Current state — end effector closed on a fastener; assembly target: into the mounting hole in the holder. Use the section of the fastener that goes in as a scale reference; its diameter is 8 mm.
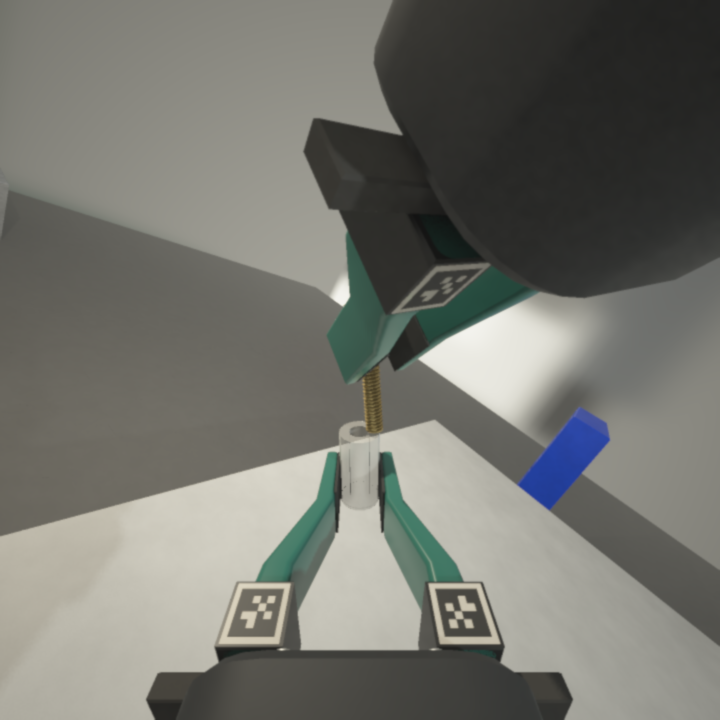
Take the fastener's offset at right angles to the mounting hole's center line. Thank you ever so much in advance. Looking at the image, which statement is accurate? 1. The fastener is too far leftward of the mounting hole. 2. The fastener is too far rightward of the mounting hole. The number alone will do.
2
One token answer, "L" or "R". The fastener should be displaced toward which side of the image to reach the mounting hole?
L
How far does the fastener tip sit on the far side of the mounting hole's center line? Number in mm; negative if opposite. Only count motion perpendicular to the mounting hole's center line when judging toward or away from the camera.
-0.9
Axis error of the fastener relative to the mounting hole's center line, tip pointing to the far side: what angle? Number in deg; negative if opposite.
-5
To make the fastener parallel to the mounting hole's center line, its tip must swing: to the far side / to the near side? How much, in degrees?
far side, 5°
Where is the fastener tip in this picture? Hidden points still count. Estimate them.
(374, 429)
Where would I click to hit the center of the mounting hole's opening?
(359, 431)
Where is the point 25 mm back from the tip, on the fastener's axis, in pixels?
(371, 376)
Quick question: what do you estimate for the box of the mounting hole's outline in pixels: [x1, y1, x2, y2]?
[349, 426, 369, 437]
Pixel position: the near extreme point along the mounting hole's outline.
(359, 437)
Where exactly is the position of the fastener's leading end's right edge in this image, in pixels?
(383, 429)
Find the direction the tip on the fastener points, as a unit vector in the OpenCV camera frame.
[0.07, 0.96, 0.25]
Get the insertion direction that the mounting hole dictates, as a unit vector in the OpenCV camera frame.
[0.01, 0.94, 0.33]
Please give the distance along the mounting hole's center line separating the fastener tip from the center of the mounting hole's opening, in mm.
1.6 mm
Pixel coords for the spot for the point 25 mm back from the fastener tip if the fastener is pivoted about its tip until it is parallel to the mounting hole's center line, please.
(375, 378)
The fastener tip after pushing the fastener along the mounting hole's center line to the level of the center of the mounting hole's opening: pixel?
(374, 432)
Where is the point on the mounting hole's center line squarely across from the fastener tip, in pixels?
(359, 428)
